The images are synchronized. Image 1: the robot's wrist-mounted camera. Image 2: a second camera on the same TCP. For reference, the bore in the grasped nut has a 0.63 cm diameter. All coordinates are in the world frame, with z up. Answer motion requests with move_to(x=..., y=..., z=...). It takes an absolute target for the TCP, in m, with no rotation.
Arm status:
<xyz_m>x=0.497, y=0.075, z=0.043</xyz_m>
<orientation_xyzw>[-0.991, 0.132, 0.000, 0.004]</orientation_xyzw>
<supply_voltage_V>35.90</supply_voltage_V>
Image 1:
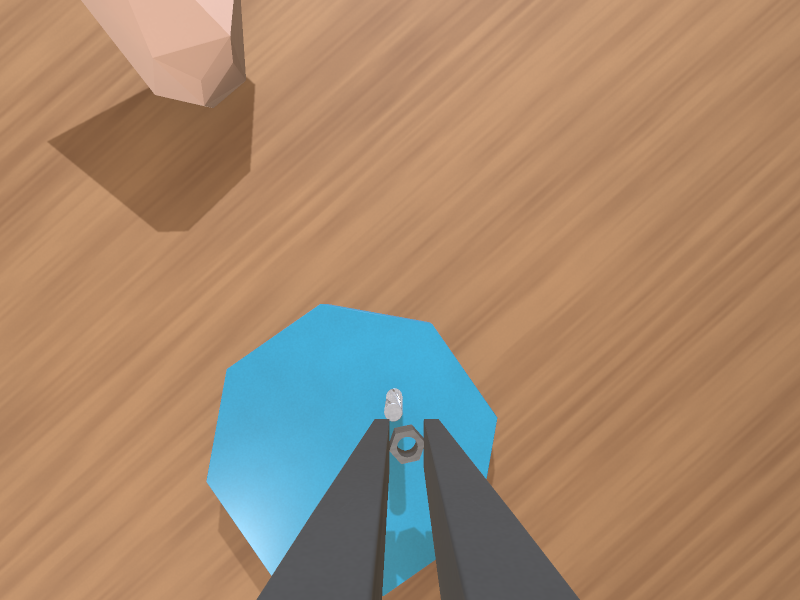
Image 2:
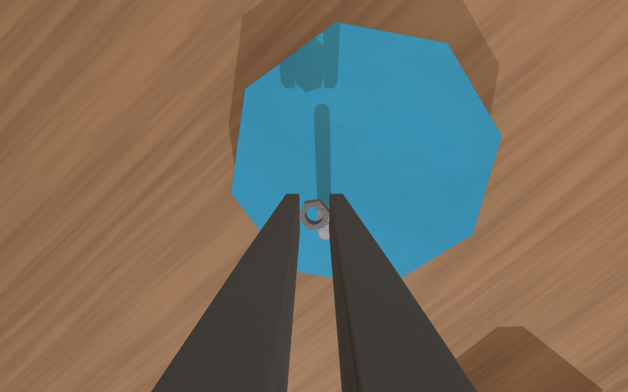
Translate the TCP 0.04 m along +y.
move_to(x=0.497, y=0.115, z=0.043)
